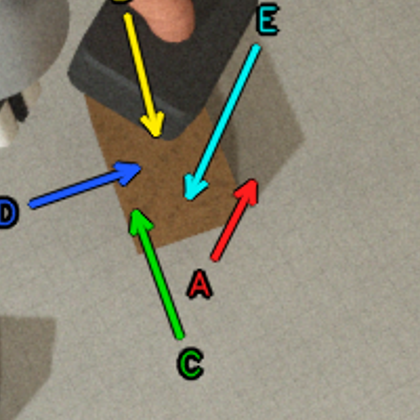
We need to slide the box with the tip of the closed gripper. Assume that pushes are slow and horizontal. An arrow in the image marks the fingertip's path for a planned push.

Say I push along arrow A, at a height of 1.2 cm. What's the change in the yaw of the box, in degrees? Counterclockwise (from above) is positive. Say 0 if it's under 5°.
28
